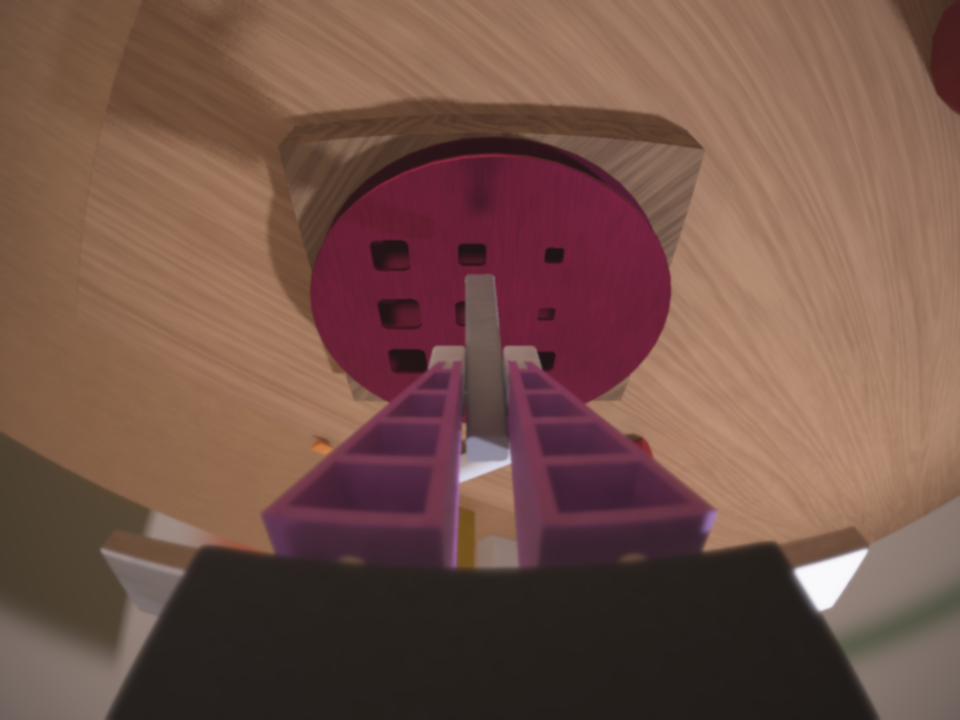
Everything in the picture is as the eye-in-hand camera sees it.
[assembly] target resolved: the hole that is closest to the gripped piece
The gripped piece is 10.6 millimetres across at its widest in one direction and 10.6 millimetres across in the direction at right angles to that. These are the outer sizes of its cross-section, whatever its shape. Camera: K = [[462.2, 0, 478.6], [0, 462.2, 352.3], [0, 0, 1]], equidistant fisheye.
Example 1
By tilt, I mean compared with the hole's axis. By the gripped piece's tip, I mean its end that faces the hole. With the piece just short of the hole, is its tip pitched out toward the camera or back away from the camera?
Back away from the camera

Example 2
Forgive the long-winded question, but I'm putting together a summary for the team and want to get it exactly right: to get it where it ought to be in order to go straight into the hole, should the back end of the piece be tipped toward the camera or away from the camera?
Away

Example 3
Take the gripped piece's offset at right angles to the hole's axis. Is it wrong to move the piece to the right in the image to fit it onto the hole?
Yes

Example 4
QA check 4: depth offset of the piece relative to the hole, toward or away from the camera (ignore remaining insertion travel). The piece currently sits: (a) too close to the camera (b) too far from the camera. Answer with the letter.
a

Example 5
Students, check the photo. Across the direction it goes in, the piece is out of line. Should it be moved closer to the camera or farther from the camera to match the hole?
Farther

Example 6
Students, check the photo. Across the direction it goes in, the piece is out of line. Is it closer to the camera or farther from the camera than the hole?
Closer
